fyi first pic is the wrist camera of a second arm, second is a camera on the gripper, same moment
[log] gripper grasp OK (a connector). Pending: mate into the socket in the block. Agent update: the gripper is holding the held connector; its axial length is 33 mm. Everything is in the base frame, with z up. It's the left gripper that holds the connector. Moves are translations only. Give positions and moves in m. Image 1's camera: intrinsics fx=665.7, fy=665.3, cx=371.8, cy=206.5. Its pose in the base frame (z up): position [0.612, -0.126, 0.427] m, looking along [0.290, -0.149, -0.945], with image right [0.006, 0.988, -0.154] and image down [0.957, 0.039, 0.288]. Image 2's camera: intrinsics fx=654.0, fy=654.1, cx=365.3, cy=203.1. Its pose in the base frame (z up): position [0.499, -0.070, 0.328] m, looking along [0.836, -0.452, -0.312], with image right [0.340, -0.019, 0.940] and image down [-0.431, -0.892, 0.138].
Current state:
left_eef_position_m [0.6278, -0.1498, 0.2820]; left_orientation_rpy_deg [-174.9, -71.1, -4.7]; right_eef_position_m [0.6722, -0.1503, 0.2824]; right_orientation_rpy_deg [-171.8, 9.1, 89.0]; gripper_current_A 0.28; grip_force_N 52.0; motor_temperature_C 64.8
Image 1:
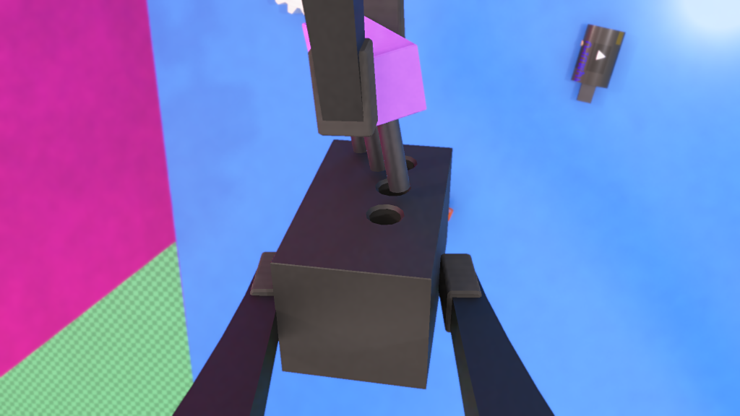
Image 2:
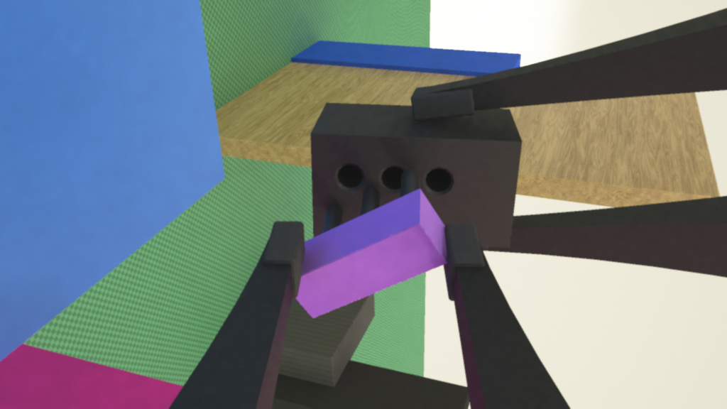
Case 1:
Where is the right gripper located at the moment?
[0.6722, -0.1503, 0.2824]
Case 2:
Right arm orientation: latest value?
[-171.8, 9.1, 89.0]
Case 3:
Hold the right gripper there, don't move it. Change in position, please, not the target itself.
[0.0000, 0.0000, 0.0000]
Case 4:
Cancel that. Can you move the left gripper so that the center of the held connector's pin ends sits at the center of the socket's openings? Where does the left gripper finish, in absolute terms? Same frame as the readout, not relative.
[0.6312, -0.1459, 0.2872]
